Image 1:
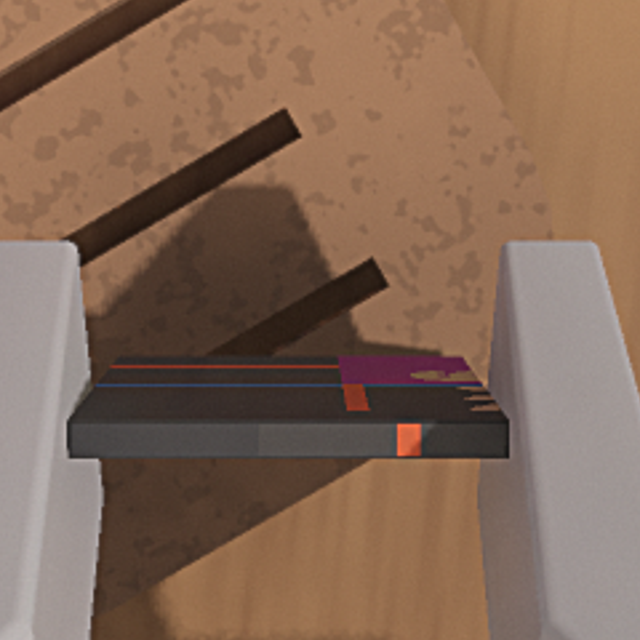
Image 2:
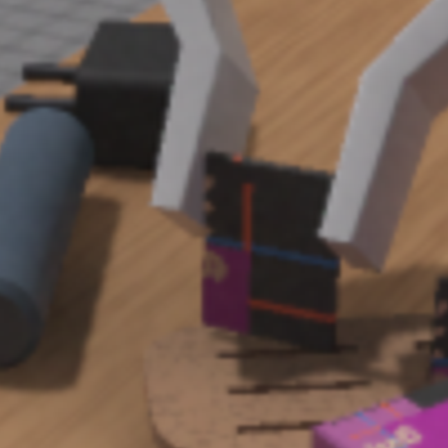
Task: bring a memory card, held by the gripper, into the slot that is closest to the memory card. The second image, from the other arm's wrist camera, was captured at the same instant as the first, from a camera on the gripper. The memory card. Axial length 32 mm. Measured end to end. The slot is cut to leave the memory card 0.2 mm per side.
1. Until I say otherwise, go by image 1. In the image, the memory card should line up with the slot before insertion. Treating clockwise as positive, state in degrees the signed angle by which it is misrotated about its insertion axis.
+30.4°

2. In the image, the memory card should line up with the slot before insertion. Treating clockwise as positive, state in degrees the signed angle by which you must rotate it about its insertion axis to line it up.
-30.4°

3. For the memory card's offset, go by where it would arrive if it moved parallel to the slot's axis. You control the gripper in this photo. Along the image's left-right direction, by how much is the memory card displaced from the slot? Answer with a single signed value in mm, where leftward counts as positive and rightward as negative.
-4.1 mm

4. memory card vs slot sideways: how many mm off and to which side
4.1 mm, right

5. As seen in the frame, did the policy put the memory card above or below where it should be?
Below
